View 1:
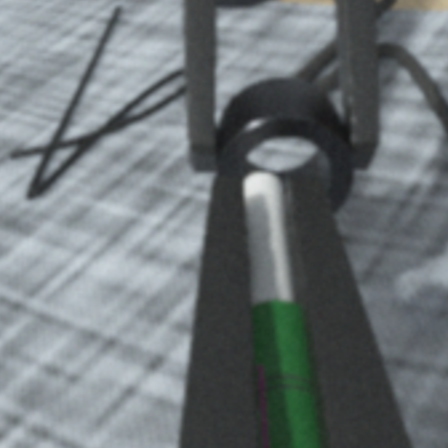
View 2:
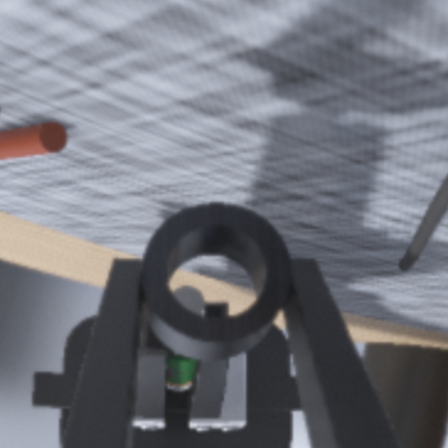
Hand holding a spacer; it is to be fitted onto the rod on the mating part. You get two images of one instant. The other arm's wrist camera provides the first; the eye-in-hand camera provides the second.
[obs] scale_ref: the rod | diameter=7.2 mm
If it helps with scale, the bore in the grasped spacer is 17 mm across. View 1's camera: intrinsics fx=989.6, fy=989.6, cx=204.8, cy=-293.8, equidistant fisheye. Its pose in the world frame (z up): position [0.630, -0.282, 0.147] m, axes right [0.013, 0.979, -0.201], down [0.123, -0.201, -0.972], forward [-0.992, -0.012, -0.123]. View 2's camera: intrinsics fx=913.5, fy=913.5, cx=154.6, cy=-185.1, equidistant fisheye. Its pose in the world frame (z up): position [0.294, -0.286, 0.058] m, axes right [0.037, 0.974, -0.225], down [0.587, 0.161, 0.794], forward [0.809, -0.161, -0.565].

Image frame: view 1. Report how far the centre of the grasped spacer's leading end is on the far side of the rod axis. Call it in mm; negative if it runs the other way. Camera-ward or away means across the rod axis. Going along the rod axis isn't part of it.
0.7
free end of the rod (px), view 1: (262, 190)
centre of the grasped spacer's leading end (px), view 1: (285, 178)
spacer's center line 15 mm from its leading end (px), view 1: (280, 144)
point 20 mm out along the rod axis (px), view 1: (258, 144)
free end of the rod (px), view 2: (186, 302)
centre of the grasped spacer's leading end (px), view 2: (211, 296)
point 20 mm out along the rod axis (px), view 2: (189, 278)
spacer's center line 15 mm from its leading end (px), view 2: (215, 278)
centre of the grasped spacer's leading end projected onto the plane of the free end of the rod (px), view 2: (210, 302)
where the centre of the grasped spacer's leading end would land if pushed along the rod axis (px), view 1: (287, 190)
